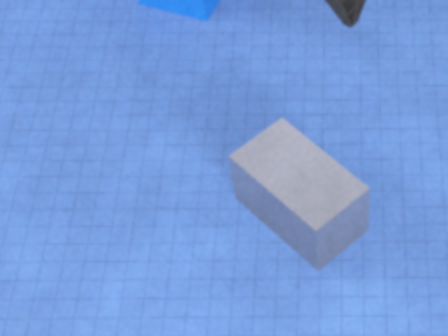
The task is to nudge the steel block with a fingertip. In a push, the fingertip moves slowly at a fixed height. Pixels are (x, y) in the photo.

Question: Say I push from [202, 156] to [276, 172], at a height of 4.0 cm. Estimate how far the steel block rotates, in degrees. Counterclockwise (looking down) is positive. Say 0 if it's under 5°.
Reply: 0
